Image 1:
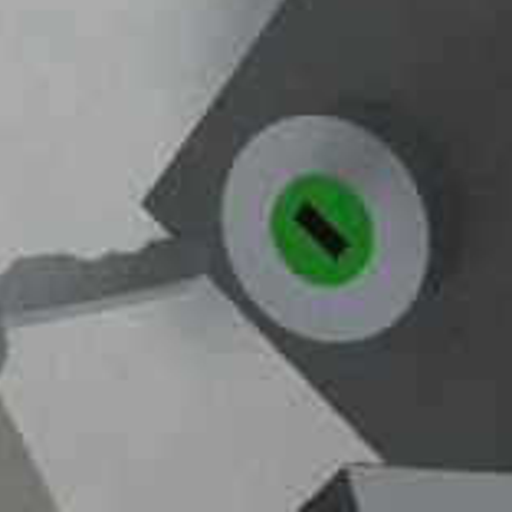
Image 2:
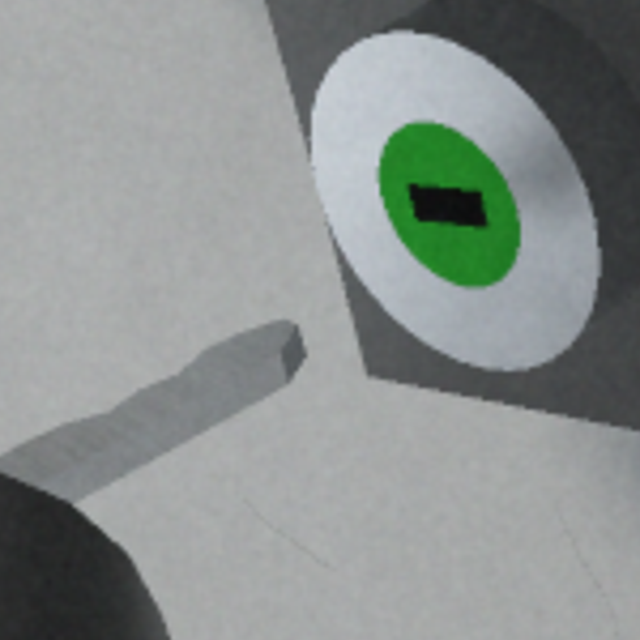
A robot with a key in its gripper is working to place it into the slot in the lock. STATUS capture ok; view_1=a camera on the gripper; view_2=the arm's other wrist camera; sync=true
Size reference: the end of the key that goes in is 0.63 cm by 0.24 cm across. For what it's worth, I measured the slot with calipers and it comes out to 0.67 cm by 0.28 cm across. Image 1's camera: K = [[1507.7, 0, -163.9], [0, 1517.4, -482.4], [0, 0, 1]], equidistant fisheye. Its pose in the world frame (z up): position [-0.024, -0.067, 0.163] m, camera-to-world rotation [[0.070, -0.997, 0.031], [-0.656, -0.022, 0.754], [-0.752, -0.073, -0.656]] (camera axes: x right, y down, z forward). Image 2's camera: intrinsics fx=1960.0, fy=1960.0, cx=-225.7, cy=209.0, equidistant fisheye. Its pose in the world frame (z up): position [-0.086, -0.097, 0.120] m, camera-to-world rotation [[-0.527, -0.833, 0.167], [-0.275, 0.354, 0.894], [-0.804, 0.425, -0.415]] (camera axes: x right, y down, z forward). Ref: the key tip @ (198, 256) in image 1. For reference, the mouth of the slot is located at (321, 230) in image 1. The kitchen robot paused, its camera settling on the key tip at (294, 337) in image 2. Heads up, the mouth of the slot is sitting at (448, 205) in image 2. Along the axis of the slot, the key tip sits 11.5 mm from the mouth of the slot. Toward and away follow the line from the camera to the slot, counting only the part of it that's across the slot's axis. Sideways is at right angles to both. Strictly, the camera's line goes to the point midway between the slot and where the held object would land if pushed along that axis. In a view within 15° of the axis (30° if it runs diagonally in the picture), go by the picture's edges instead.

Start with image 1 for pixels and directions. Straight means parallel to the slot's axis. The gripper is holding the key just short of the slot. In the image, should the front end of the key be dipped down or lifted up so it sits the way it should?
up
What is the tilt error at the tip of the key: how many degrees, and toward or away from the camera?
5° toward the camera
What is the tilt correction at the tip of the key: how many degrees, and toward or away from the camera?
5° away from the camera
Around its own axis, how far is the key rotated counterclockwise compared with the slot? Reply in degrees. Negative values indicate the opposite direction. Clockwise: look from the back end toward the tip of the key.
0
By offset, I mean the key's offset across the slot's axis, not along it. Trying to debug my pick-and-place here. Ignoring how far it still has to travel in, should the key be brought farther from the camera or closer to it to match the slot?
Closer
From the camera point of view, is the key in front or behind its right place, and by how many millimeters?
Behind, 6.3 mm
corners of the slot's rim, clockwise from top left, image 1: (306, 200), (350, 243), (335, 261), (292, 218)
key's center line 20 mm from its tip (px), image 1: (41, 287)
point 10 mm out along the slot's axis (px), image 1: (268, 260)
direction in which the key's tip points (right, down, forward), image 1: [0.85, 0.15, 0.50]
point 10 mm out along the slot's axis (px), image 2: (352, 272)
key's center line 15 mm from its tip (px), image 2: (107, 440)
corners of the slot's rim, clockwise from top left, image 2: (406, 183), (481, 190), (490, 228), (416, 220)
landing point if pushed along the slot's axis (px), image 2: (403, 260)
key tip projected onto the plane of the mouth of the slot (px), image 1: (262, 225)
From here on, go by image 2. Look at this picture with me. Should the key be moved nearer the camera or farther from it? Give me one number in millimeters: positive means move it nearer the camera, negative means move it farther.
+7.1 mm
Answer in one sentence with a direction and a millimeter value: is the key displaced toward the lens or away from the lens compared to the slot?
It is displaced 7.1 mm away from the lens.
